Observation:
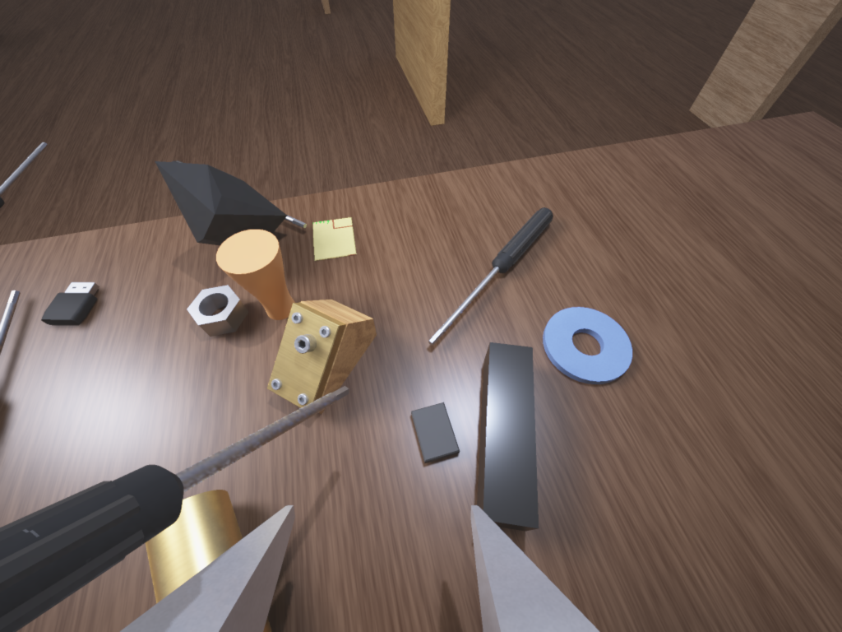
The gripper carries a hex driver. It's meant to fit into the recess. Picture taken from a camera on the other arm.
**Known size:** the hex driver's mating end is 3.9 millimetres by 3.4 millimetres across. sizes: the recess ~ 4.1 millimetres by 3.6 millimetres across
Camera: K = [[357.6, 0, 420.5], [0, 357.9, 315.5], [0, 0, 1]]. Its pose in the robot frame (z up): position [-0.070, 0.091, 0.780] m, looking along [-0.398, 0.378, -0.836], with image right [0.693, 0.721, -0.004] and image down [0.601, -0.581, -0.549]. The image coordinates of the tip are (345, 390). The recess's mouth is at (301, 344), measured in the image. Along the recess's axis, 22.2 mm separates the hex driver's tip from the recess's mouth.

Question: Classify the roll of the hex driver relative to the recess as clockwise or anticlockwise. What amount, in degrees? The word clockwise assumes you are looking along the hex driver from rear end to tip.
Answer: Unclear from this view: somewhere between 30° clockwise and 4° anticlockwise. I'd look again from closer, or from another side.
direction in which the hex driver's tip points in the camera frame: [0.26, -0.06, 0.96]
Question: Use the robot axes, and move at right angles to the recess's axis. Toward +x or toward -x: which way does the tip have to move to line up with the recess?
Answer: -x
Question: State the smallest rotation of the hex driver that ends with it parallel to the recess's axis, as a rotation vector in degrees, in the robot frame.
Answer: [3, -1, -2]
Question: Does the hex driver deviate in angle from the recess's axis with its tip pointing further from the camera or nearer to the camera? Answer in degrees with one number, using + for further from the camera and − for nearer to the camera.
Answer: +4
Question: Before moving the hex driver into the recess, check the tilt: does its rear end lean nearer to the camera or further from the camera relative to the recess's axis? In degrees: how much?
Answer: 4° nearer
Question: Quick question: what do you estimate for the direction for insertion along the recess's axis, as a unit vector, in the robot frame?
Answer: [-0.21, 0.63, -0.75]
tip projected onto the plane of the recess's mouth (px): (371, 376)
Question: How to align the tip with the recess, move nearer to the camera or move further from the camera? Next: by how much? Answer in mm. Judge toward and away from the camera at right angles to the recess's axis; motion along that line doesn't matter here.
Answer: 29.0 mm further
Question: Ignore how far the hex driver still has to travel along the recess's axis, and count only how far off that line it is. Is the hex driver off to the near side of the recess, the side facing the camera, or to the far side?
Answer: near
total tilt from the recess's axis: 4°
